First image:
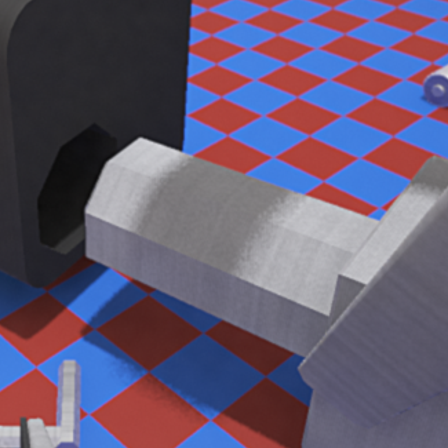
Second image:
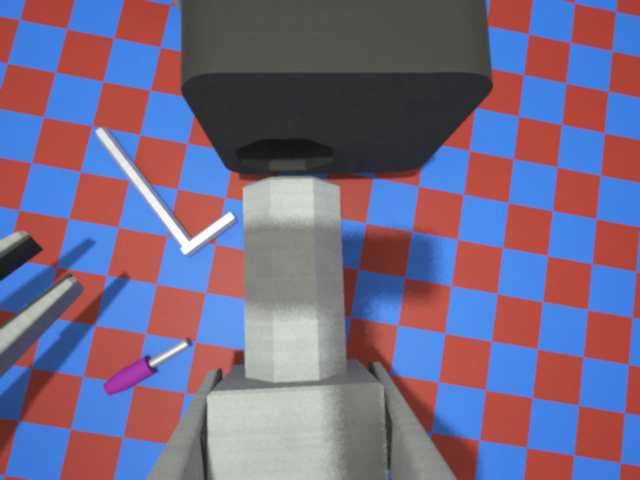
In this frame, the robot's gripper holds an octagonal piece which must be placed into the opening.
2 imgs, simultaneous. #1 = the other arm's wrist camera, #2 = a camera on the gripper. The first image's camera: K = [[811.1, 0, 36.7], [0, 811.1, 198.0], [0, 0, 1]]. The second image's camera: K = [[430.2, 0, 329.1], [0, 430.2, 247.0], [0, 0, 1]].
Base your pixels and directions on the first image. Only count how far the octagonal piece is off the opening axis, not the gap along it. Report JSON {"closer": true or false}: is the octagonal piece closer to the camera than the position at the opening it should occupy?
{"closer": false}

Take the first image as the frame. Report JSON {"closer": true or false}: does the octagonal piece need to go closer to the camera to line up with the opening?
{"closer": true}

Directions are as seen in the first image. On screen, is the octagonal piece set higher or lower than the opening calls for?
higher
